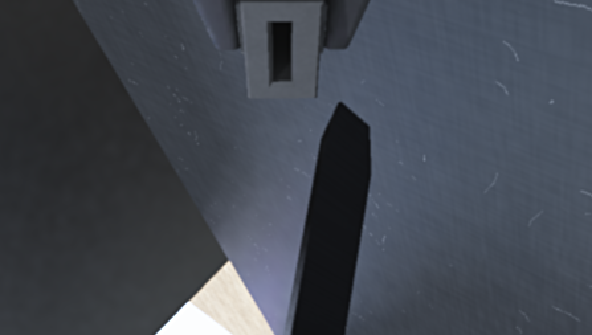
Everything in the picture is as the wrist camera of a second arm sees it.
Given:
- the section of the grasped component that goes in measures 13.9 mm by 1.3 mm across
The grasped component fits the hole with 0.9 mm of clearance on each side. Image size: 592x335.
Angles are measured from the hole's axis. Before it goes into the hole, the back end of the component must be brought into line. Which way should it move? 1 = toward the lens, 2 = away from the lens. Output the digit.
1
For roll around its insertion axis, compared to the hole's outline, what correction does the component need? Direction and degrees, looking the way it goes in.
Clockwise 38°
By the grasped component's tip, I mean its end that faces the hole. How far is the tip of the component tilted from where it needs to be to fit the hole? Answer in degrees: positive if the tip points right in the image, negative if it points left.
+11°
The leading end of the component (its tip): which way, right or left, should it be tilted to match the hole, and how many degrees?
Left, 11°
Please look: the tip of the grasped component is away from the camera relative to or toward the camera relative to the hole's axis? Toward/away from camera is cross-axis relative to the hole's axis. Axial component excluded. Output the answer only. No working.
away
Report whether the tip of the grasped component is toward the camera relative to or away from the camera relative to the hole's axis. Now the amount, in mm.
away, 13.5 mm
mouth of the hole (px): (282, 56)
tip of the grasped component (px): (354, 114)
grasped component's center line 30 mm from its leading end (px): (325, 280)
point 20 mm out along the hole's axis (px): (283, 170)
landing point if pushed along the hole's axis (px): (353, 101)
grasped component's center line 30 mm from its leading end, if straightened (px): (362, 279)
